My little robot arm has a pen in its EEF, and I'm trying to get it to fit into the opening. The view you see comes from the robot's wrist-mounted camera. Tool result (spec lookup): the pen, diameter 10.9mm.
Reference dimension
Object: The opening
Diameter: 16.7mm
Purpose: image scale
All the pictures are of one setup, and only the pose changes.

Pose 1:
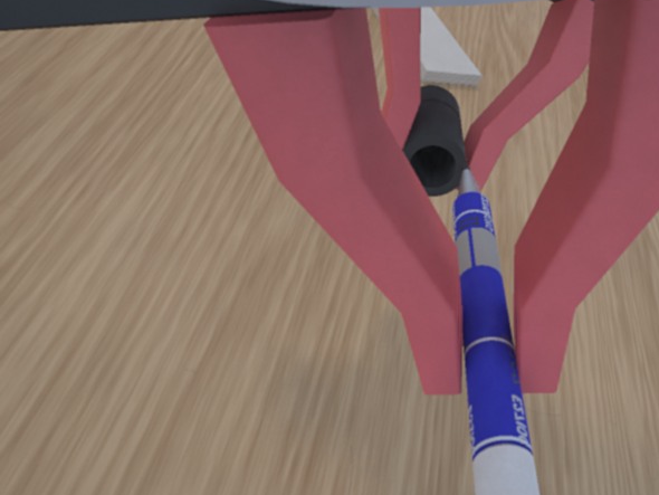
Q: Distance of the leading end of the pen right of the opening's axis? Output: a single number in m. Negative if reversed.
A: 0.0111
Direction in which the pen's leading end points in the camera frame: [-0.04, -0.67, 0.74]

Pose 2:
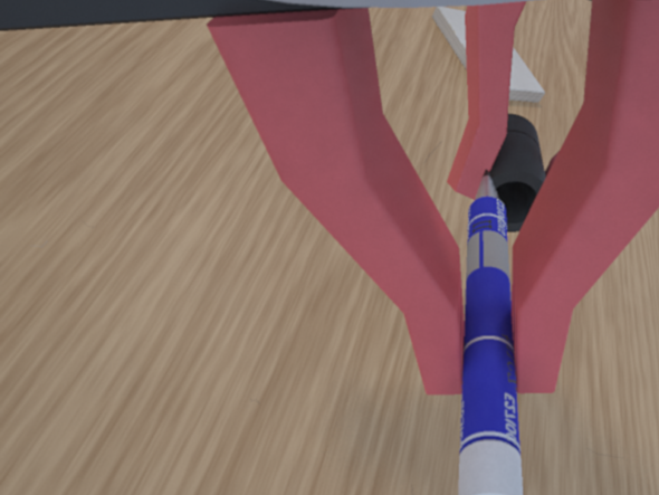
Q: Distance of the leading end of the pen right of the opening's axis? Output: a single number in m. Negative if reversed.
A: -0.0081
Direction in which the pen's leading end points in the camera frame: [0.05, -0.65, 0.76]

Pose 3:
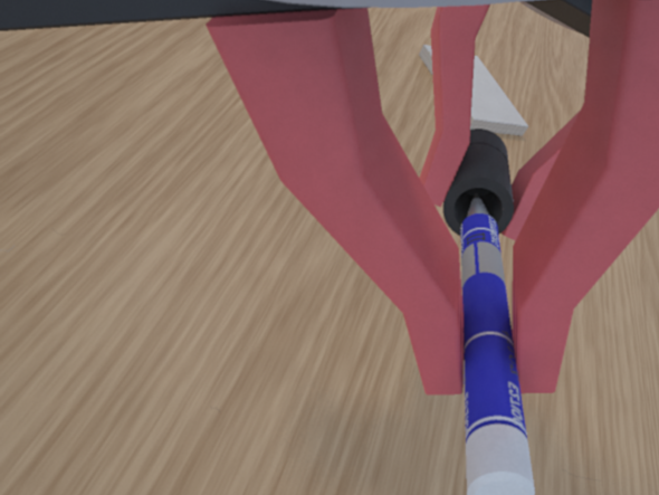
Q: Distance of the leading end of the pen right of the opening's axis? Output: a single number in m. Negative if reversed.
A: -0.0006
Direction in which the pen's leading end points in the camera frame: [0.01, -0.56, 0.83]

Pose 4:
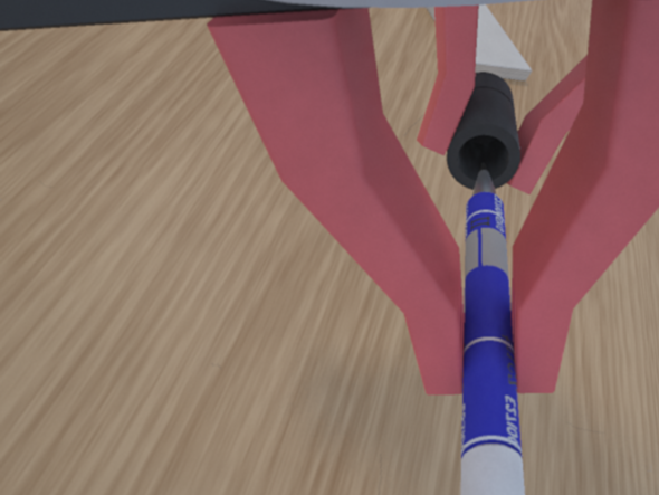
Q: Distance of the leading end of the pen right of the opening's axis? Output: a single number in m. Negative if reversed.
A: 0.0000
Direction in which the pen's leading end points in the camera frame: [0.03, -0.67, 0.74]
